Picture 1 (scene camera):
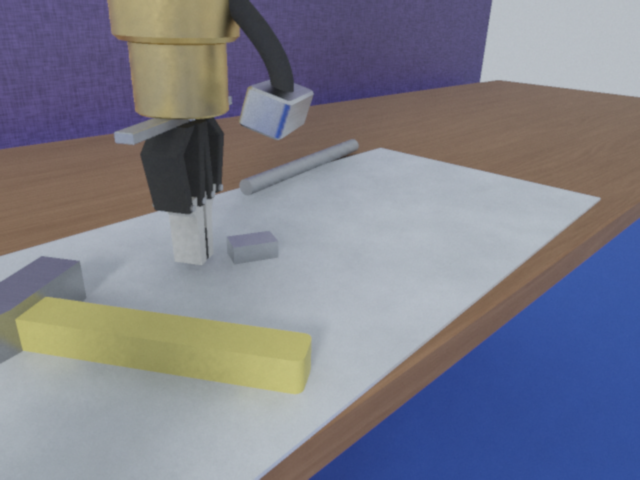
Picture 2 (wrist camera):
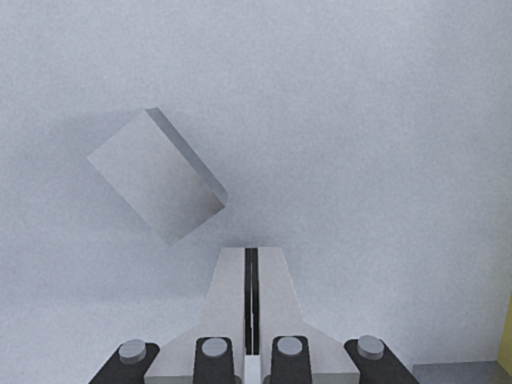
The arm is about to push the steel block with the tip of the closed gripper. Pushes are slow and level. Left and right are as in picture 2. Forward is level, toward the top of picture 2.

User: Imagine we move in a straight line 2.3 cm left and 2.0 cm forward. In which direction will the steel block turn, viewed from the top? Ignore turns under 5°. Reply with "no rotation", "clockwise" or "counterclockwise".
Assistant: clockwise

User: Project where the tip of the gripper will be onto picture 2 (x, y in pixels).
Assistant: (177, 221)

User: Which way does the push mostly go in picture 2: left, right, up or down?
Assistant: left

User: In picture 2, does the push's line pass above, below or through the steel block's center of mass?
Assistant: Below it

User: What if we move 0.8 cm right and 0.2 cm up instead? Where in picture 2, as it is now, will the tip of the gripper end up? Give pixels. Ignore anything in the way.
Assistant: (275, 278)

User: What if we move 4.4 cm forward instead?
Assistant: (250, 144)
